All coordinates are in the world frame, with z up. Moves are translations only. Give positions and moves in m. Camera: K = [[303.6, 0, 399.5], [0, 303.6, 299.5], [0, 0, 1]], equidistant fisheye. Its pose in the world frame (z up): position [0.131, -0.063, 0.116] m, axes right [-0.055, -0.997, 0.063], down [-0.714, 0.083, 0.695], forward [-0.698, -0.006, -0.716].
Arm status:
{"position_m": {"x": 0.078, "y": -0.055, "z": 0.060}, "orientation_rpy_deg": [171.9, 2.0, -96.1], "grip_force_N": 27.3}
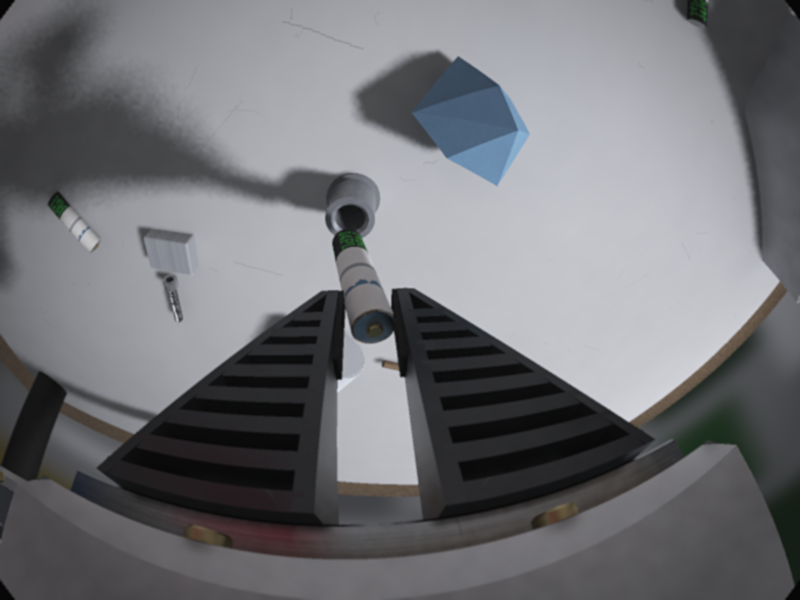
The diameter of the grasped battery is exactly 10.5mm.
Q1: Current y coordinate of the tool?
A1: -0.055 m

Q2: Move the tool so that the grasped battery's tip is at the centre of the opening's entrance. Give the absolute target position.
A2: {"x": 0.081, "y": -0.056, "z": 0.050}

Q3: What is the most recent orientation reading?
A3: [171.9, 2.0, -96.1]
